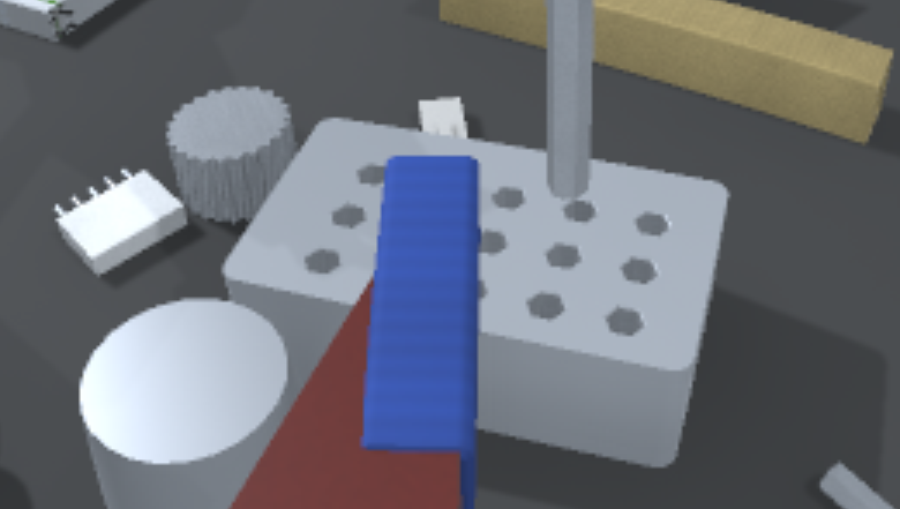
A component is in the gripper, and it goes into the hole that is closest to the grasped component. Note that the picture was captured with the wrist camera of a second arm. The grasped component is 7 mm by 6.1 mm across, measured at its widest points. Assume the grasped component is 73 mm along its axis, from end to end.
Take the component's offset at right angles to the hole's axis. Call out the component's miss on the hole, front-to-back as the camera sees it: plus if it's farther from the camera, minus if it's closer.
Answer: -2.2 mm
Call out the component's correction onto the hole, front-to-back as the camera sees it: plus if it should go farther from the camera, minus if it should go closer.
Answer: +2.2 mm
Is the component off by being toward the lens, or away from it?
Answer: Toward the lens, 2.2 mm.
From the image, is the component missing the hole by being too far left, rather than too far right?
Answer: No
